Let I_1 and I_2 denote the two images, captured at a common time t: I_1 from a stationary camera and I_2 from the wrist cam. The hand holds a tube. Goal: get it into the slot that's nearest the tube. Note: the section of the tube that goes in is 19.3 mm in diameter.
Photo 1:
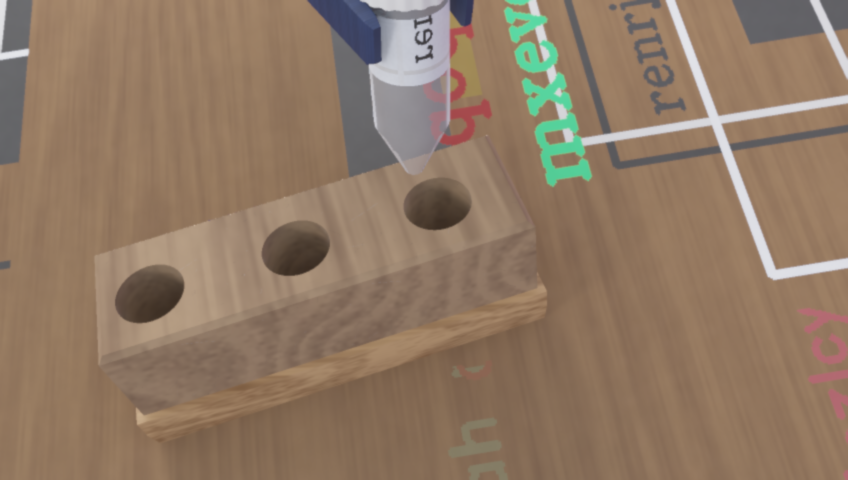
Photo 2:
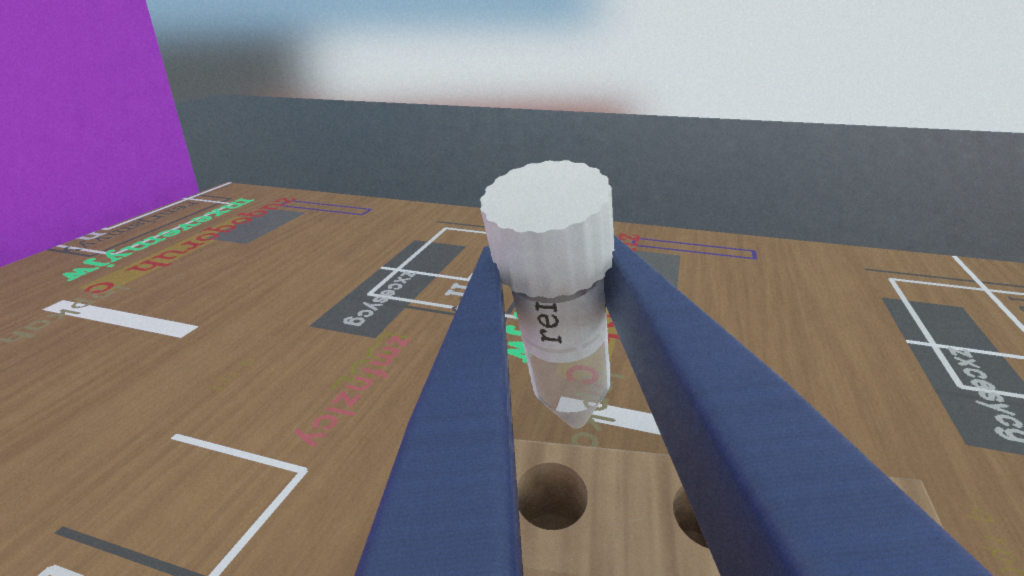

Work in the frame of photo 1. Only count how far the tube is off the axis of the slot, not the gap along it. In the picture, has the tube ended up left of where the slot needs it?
Yes
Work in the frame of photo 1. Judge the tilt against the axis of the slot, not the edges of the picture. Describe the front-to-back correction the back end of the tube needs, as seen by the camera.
Leaning toward the camera
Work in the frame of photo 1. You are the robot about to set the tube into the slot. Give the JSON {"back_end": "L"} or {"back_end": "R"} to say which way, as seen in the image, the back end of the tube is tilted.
{"back_end": "R"}
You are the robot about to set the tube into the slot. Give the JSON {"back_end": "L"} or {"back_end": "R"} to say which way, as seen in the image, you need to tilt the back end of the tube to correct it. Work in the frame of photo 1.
{"back_end": "L"}
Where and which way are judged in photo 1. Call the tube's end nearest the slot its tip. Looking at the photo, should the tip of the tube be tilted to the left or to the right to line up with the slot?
To the right.
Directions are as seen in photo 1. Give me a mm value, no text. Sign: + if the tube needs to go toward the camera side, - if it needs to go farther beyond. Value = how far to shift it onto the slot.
-8.5
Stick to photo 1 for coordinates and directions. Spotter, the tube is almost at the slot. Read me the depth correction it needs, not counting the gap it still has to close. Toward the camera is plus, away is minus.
-8.5 mm
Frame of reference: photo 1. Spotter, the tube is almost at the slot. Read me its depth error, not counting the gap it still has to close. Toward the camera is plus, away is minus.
+8.5 mm
